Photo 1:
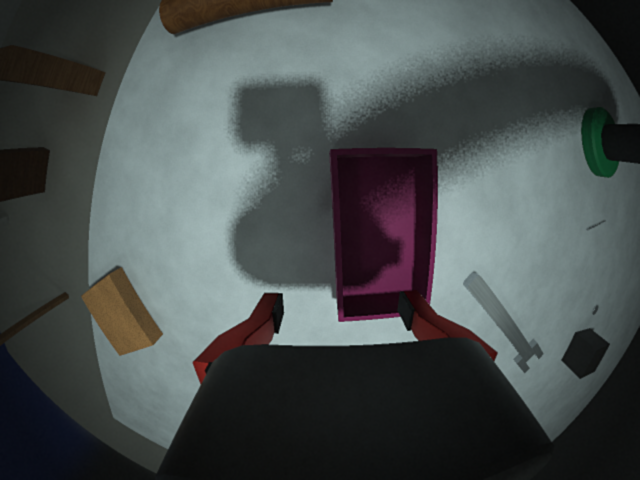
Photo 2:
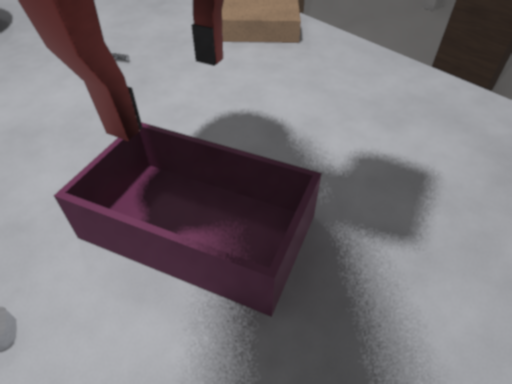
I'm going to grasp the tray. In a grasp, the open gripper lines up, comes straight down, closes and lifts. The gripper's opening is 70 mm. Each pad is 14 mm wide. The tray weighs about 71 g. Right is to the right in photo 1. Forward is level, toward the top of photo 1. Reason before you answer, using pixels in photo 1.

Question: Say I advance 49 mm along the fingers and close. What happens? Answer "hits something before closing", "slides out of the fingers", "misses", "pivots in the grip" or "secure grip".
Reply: Open fingertips: (292, 272) and (382, 271)
Their height above the table: 19 mm
Way in: clear.
The fingers overlap it by 18 mm from their tips.
Width at the pads: 4 mm
Once gripped, the pads press on it head-on.
Weight: about 71 g
Center of mass: (381, 232), 44 mm horizontally from the middle of where it's gripped
The pads can hold that.
Answer: secure grip
